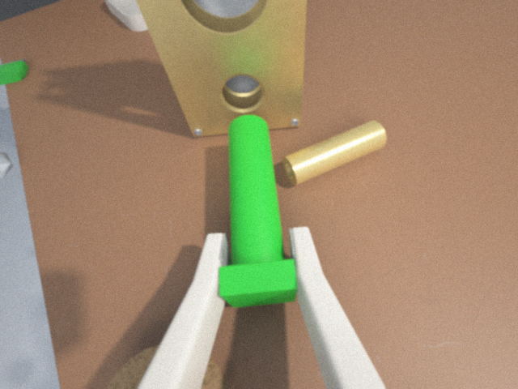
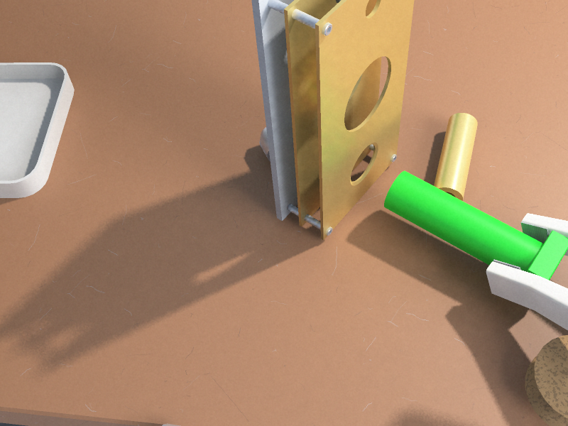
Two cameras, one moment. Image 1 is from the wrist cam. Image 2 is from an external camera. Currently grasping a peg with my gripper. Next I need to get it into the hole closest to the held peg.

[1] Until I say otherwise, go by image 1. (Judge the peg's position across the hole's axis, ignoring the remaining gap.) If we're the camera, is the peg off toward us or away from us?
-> away from us

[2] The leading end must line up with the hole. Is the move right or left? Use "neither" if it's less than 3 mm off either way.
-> Left

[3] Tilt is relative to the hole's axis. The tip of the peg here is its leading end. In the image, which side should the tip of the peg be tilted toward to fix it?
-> Right

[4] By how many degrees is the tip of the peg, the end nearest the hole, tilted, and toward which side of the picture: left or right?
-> 2° to the left

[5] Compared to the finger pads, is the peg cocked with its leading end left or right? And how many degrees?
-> 2° left
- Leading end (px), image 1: (248, 130)
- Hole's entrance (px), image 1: (242, 94)
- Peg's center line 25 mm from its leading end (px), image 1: (250, 157)
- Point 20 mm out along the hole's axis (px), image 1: (242, 113)
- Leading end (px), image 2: (395, 189)
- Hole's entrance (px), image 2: (364, 164)
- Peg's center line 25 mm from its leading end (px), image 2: (427, 206)
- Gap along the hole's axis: 24.3 mm
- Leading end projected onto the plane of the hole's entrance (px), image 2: (365, 172)
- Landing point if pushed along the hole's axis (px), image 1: (247, 107)
